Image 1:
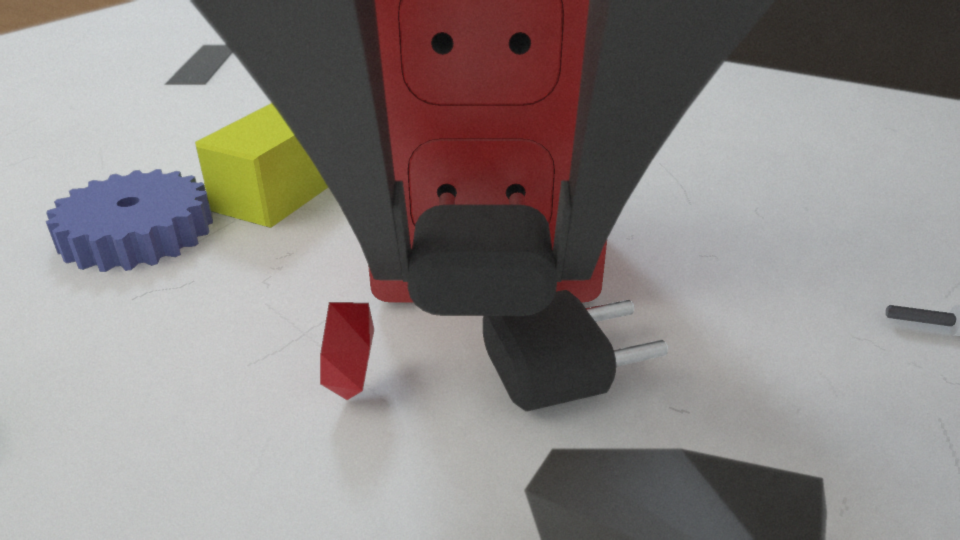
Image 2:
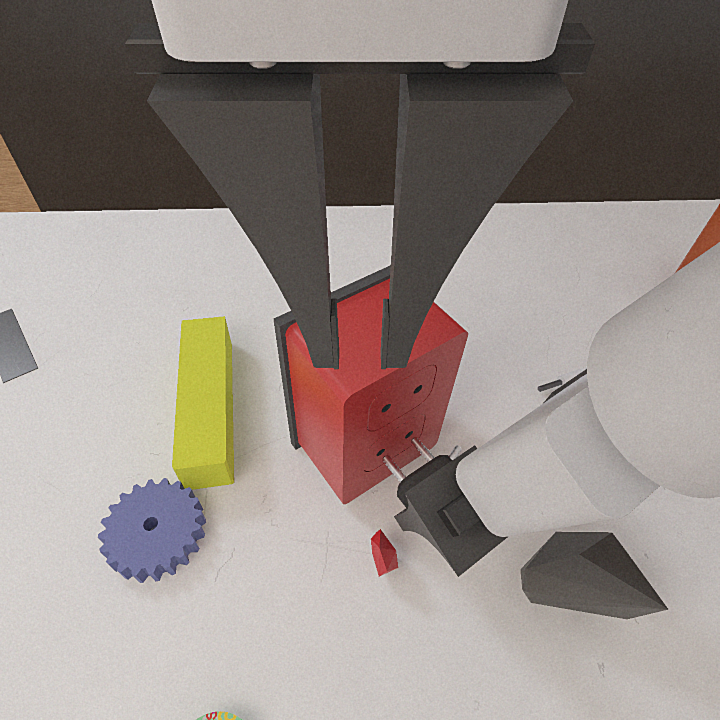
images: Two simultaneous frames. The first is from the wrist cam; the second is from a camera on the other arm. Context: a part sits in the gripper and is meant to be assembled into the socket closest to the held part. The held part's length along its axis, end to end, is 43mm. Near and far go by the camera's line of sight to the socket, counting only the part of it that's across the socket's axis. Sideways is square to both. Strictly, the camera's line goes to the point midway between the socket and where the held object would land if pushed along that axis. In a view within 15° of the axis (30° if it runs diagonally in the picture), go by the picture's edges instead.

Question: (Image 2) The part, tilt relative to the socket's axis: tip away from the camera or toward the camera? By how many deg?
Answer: 0 degrees
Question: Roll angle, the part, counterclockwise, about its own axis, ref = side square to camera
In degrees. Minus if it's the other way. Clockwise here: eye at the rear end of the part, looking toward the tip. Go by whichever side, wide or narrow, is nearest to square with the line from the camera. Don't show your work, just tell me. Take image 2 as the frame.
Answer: -23
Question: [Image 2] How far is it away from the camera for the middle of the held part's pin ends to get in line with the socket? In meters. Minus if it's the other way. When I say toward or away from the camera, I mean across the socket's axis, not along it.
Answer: 0.000
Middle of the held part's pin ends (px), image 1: (482, 199)
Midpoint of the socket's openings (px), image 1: (481, 192)
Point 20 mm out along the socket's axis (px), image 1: (481, 229)
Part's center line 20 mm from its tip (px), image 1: (482, 237)
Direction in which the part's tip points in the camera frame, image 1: [0.00, -0.55, 0.83]
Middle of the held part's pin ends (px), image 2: (399, 448)
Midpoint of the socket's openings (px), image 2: (394, 443)
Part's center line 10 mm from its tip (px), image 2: (411, 462)
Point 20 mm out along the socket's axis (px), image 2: (419, 471)
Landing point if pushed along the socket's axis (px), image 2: (395, 443)
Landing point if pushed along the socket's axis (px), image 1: (482, 192)
